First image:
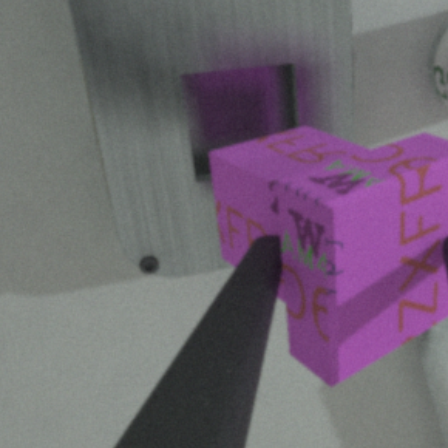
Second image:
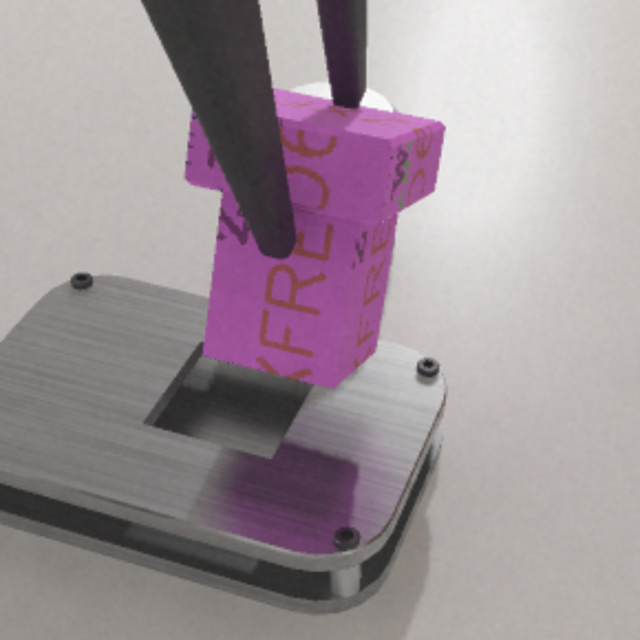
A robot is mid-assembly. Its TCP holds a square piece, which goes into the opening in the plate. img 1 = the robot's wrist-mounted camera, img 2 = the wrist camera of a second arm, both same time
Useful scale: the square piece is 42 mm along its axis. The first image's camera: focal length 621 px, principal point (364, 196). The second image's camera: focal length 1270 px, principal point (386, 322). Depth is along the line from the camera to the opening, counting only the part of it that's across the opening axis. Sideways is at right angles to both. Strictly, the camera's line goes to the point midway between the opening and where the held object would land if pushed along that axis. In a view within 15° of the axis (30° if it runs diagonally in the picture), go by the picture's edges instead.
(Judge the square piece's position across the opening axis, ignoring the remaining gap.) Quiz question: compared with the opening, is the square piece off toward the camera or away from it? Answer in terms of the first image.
Away from it
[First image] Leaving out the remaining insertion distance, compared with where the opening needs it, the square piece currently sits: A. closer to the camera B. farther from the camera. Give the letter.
B
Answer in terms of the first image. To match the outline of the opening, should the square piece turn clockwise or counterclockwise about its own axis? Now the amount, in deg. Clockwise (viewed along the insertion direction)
1° counterclockwise
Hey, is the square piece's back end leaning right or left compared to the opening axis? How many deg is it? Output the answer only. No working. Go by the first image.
21° right
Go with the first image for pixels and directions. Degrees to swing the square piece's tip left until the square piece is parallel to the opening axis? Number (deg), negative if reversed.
-21
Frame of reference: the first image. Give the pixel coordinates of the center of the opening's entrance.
(244, 123)
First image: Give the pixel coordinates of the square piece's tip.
(264, 190)
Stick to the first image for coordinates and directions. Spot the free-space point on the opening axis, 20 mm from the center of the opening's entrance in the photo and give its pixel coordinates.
(263, 154)
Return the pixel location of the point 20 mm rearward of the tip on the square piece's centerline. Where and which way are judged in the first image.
(323, 221)
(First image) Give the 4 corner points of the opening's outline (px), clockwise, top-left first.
(179, 74), (295, 62), (302, 166), (195, 182)
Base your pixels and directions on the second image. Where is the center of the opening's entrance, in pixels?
(234, 397)
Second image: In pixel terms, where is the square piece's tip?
(292, 353)
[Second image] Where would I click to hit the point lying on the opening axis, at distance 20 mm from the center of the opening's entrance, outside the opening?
(231, 310)
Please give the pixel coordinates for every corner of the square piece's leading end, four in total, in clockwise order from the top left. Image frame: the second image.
(202, 355), (256, 322), (376, 351), (333, 389)
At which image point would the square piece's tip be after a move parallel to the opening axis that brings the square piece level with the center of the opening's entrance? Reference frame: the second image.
(292, 409)
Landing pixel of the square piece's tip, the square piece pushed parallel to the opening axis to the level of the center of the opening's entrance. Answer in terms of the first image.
(253, 168)
